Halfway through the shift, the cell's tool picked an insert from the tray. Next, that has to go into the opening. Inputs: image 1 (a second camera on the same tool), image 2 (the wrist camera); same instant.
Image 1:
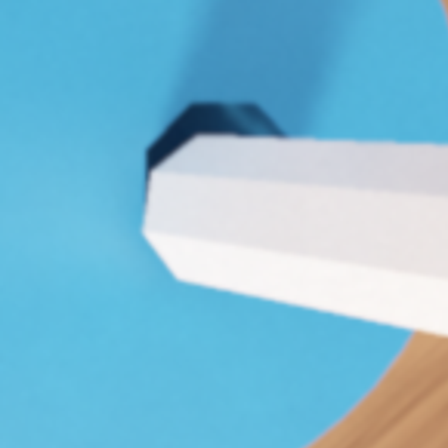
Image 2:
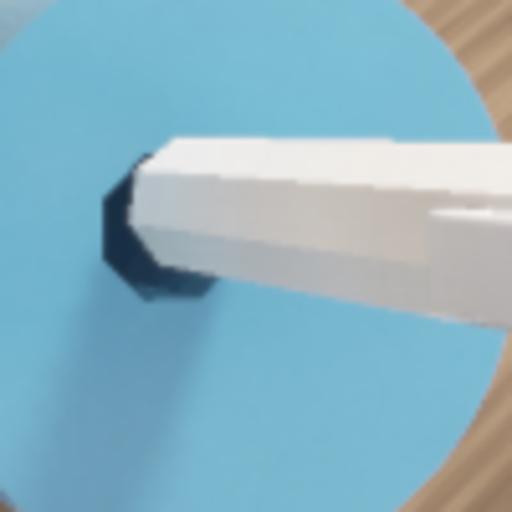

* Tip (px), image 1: (216, 210)
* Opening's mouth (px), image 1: (223, 182)
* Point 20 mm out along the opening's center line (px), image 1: (317, 191)
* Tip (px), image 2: (193, 204)
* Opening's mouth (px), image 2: (173, 227)
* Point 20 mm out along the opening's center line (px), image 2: (254, 238)
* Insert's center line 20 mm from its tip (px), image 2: (277, 213)
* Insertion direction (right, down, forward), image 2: [-0.54, -0.02, 0.84]
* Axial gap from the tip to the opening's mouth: 1.9 mm
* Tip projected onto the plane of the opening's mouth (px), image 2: (186, 203)
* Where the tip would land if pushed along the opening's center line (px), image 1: (208, 209)

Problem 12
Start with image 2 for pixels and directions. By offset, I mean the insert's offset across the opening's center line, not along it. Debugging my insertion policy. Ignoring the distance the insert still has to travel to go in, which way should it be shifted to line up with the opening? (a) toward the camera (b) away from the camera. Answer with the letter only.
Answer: a

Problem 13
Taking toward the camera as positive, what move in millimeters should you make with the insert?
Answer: 1.0 mm

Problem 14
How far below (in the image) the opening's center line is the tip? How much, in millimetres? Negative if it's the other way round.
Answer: -2.5

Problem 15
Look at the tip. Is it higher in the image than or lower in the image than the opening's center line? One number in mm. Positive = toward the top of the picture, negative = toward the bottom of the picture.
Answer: +2.5

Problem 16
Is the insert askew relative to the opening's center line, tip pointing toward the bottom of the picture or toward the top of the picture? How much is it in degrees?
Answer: 0°
